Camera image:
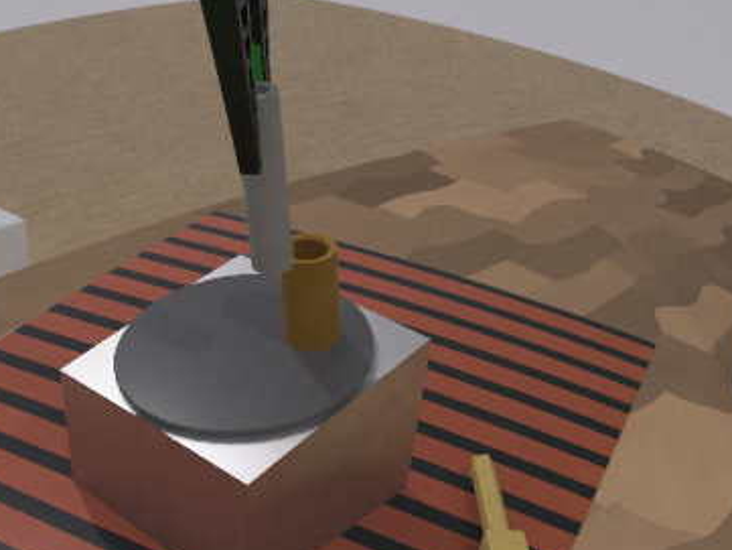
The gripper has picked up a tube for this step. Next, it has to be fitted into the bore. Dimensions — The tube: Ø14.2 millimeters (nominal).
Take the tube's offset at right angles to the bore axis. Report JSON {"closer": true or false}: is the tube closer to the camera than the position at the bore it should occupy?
{"closer": true}

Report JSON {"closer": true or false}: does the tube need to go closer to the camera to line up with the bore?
{"closer": false}

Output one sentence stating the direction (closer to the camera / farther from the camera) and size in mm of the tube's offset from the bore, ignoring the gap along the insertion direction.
The tube is 26 mm closer to the camera.

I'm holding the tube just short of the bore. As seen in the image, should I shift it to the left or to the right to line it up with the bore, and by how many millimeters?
To the right, 12 mm

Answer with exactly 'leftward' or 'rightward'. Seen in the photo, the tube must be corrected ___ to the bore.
rightward

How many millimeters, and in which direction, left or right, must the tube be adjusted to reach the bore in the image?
12 mm, right
